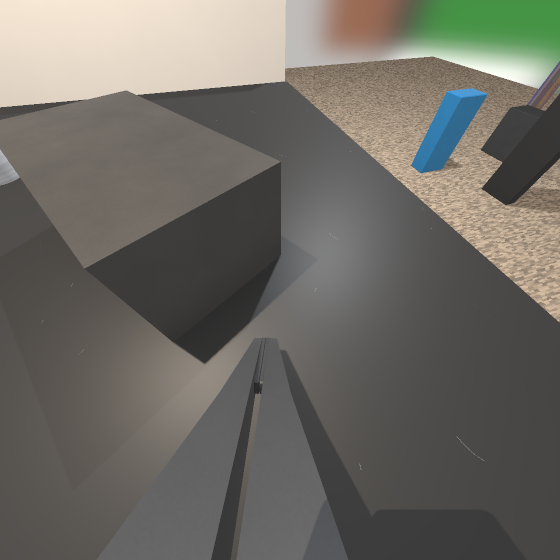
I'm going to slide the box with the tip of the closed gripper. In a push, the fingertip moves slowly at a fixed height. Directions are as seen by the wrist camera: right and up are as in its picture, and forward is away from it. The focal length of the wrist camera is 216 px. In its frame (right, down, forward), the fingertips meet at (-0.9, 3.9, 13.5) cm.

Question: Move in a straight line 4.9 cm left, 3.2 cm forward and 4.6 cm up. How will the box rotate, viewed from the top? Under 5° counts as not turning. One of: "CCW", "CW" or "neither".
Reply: neither
